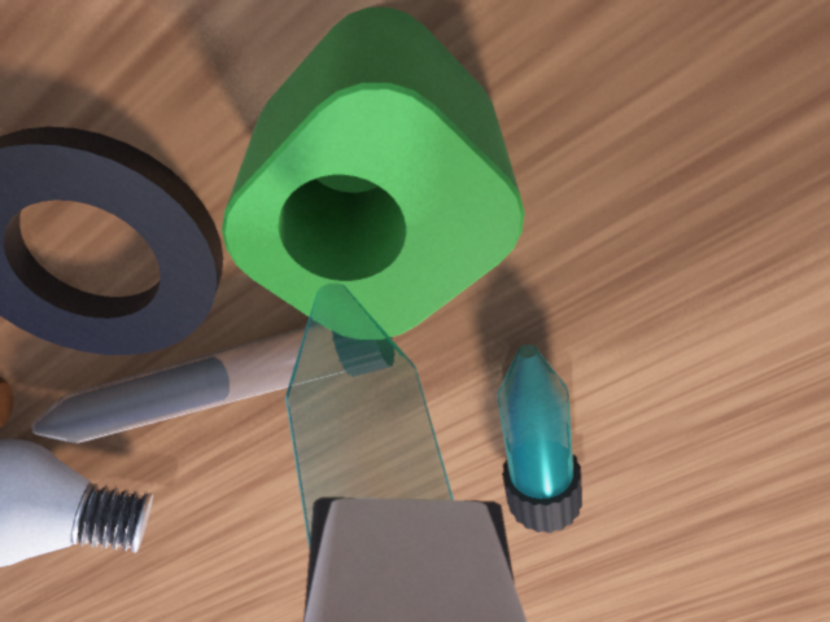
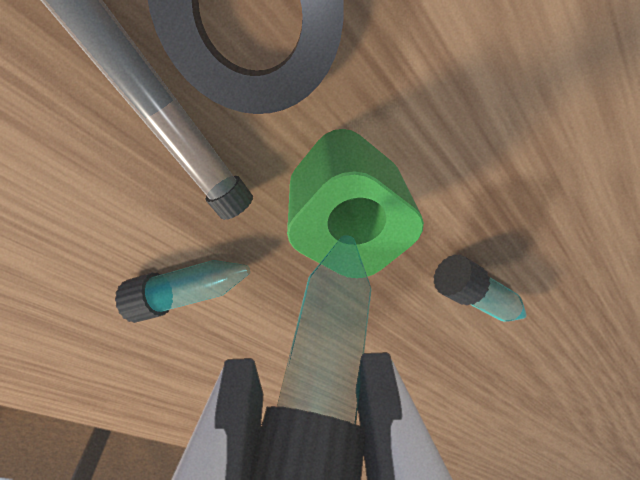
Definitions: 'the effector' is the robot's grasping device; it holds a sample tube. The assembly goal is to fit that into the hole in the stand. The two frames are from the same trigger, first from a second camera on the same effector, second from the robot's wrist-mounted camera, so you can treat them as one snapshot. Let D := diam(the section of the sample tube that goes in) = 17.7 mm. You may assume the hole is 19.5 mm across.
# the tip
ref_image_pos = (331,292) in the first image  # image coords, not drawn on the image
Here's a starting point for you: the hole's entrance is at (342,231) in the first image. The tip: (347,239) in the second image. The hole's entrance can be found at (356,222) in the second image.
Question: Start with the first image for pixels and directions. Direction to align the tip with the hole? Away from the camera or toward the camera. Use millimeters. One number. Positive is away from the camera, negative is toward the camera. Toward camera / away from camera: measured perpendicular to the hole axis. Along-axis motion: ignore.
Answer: -4.3
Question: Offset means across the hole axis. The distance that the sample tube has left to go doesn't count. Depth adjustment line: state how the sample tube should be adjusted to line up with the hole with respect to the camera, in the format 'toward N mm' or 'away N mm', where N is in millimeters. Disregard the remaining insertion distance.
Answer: toward 4.3 mm
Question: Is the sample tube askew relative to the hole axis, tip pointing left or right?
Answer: Left
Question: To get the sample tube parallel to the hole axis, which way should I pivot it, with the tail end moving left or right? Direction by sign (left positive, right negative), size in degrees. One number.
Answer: 15
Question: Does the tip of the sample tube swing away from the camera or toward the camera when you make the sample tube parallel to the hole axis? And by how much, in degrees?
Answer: 14 degrees away
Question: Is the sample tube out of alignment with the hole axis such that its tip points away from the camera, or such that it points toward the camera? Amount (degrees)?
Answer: 14 degrees toward
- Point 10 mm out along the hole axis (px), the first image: (338,271)
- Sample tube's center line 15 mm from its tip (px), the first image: (351,382)
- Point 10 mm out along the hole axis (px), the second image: (361,242)
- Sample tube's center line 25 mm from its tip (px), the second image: (333,316)
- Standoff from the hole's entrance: 9.7 mm
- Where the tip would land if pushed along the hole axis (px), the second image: (344,220)
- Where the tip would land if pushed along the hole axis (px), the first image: (335,253)
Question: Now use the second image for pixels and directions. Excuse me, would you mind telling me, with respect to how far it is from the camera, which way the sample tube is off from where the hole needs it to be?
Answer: Too near the camera
